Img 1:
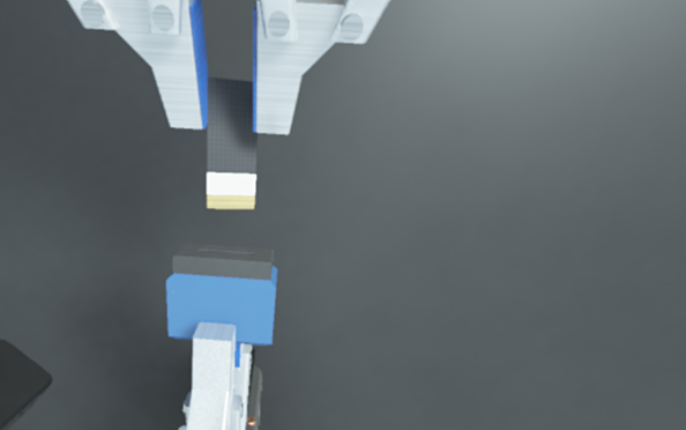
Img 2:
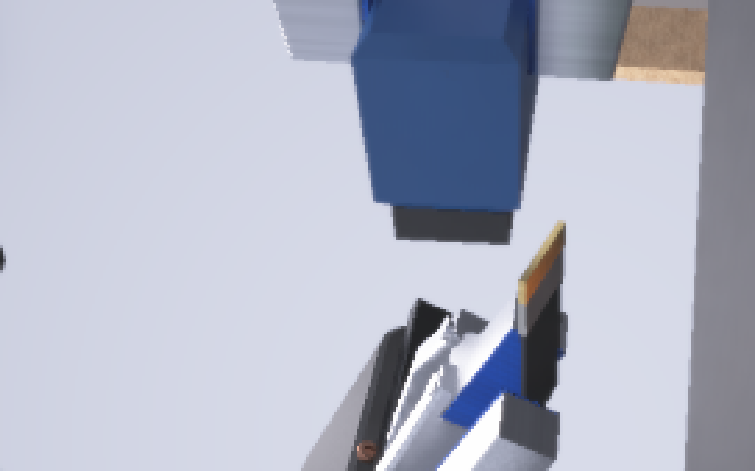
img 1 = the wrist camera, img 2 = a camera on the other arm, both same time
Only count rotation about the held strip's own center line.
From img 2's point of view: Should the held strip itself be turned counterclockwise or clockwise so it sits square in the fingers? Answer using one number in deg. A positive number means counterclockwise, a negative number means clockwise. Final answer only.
+19
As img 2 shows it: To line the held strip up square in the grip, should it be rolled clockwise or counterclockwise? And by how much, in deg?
19° counterclockwise
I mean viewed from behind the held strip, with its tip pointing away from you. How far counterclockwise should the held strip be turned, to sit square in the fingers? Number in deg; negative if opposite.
-19
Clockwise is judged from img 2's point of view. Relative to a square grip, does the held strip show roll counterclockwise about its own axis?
No
